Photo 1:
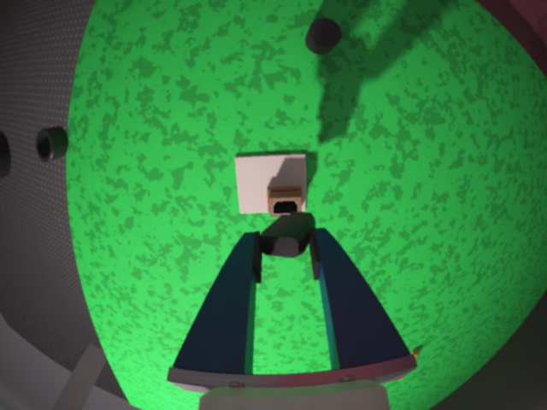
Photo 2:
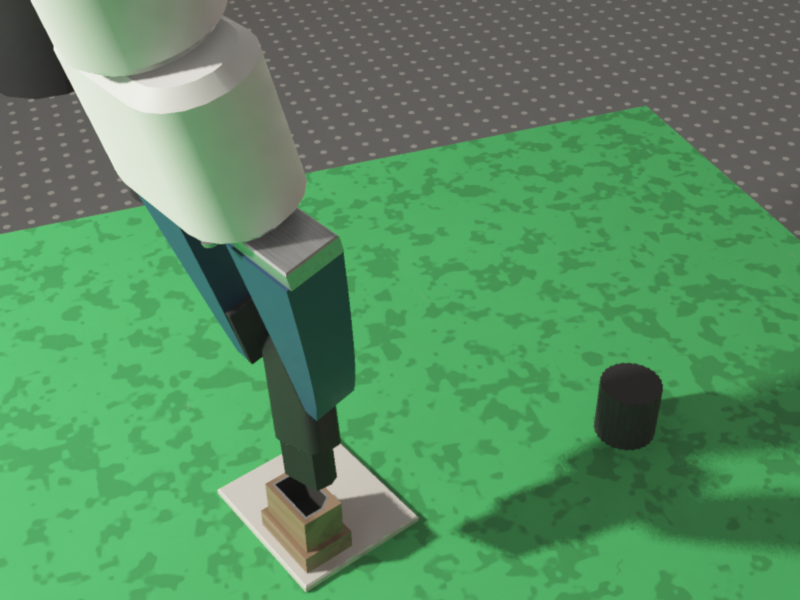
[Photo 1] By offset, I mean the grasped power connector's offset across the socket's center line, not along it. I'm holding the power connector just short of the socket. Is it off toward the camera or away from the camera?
It's off away from the camera.
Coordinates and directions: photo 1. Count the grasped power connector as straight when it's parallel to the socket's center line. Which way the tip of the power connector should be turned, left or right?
It should be turned to the left.
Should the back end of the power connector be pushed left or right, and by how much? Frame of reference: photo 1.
Right, 18°
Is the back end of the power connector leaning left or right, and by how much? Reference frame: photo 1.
Left, 18°
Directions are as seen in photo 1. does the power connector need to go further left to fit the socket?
yes
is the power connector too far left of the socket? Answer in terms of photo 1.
no
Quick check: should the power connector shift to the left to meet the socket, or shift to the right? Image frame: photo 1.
It should shift to the left.
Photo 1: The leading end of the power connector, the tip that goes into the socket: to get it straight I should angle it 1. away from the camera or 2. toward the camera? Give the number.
2
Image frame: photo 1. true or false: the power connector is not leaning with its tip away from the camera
false
